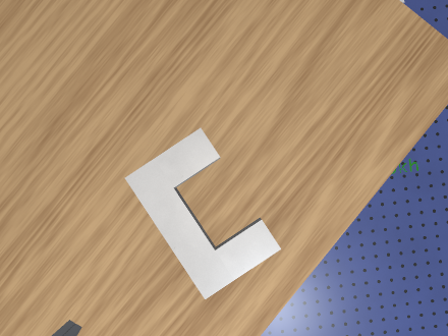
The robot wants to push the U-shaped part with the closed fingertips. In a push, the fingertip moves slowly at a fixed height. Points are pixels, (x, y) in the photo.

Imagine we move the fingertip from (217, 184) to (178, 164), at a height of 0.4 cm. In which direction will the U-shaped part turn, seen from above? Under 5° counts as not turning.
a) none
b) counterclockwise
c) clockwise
b
